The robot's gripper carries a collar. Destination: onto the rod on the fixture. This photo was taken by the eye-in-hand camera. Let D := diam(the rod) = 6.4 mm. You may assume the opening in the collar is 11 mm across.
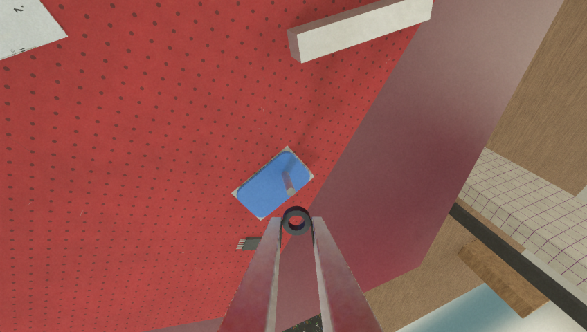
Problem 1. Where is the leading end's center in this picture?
(296, 218)
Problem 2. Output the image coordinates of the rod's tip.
(291, 192)
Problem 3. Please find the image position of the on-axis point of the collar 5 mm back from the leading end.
(296, 221)
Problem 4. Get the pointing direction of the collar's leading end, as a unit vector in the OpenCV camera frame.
[0.00, -0.30, 0.95]
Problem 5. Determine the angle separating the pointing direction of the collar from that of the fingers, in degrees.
0.0
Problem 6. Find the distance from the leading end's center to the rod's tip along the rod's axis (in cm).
1.43
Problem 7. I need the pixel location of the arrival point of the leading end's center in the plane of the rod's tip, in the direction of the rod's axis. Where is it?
(293, 207)
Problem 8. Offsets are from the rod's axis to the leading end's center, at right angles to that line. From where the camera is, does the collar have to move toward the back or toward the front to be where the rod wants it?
front
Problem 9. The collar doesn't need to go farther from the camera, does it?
No, it doesn't.
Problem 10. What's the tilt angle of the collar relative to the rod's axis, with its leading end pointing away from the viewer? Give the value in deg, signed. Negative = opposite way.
4.0
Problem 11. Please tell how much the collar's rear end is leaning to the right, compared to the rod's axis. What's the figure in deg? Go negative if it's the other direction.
-7.9
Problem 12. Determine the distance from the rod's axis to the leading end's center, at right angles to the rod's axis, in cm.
1.29
